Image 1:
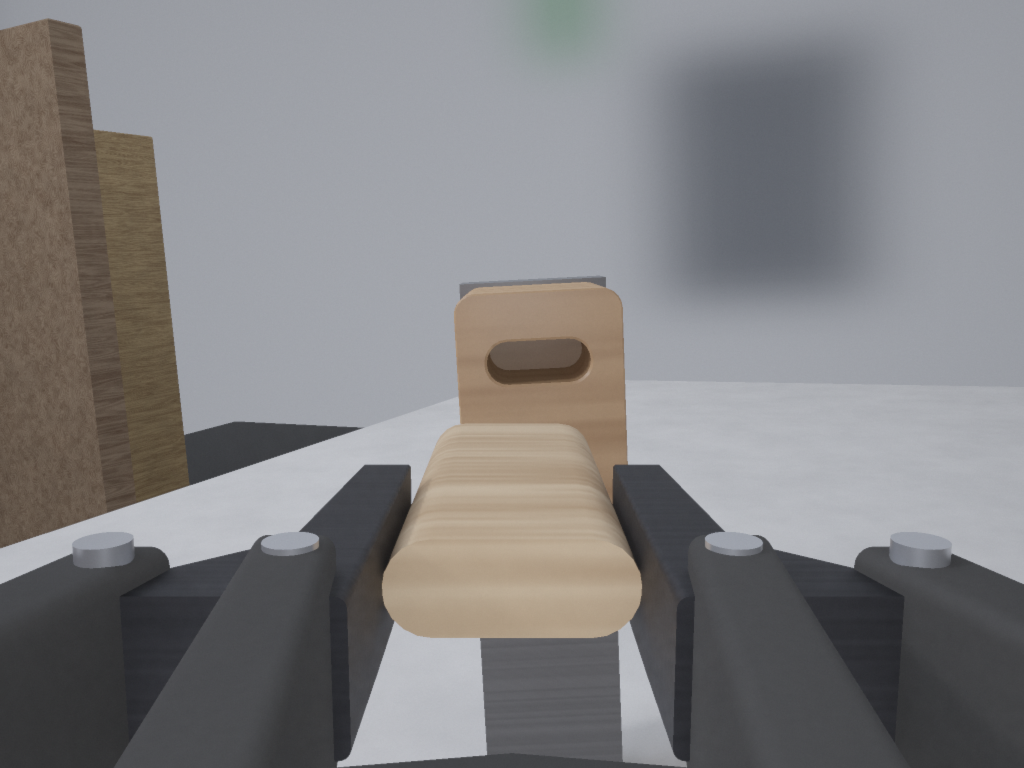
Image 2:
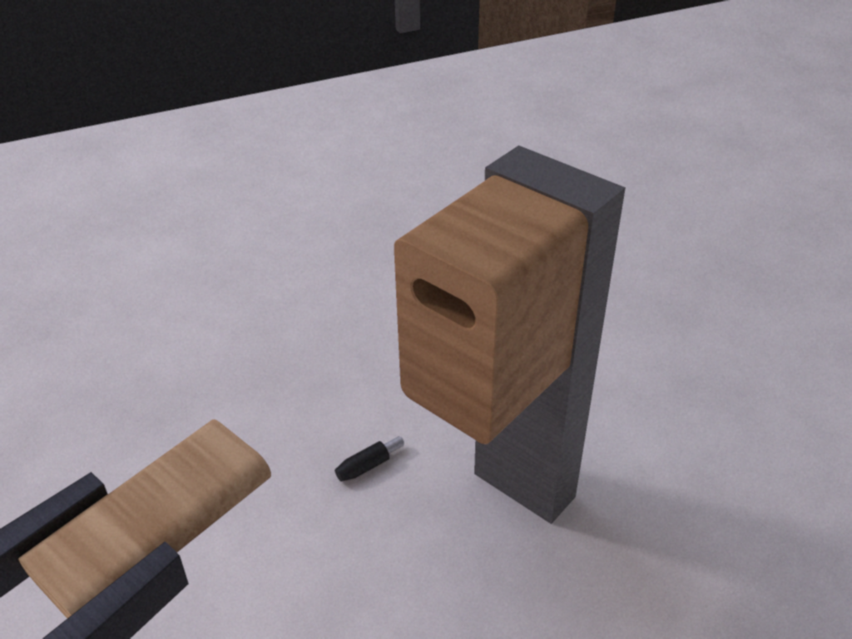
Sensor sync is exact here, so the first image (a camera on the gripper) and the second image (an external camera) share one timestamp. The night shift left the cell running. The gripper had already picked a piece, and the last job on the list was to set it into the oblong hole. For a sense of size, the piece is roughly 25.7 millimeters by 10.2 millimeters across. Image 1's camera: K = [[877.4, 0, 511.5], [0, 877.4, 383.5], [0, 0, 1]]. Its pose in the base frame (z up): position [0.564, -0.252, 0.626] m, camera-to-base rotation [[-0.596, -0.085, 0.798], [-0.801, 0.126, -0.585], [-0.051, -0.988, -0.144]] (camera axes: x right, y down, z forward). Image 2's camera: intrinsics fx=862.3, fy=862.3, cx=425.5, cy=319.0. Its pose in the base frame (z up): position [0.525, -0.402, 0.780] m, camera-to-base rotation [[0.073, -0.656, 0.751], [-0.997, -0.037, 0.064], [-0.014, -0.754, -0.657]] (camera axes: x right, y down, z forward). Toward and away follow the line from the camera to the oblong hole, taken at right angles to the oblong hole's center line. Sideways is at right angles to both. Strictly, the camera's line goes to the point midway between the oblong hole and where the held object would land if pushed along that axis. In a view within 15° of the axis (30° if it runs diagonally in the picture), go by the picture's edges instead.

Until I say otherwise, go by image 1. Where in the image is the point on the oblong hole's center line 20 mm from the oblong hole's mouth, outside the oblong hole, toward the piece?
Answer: [541, 372]
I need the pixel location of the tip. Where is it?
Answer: [511, 453]
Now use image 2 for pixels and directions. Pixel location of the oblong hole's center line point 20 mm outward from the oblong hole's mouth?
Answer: [400, 335]
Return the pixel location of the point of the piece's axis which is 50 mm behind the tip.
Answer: [84, 566]
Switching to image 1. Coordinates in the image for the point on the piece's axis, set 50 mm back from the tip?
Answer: [511, 555]
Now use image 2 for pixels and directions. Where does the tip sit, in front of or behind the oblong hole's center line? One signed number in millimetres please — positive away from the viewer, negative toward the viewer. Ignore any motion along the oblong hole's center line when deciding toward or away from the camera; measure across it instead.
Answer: 8.7
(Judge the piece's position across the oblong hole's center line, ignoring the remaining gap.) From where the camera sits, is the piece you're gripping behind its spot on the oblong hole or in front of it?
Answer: Behind
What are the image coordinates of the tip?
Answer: [240, 448]
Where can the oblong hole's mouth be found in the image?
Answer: [442, 304]
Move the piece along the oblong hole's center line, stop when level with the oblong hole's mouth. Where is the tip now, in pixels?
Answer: [425, 307]
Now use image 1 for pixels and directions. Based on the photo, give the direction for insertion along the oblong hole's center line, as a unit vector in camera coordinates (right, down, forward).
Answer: [0.00, -0.14, 0.99]
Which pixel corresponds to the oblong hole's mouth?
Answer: [538, 362]
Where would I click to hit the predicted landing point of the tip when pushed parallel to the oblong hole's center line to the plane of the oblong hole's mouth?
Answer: [511, 384]
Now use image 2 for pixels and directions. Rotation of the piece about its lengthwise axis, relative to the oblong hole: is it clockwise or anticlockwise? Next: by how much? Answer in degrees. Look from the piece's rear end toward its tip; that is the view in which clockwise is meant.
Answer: Clockwise, 2.9 degrees
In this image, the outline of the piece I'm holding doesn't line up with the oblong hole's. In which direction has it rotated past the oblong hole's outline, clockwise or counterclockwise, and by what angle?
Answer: Clockwise, 2.9°.
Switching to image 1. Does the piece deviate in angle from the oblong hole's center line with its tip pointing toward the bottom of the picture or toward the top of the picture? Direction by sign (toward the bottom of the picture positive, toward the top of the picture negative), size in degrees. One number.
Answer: 0.0
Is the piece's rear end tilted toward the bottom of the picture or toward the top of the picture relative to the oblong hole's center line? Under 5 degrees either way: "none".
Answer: none
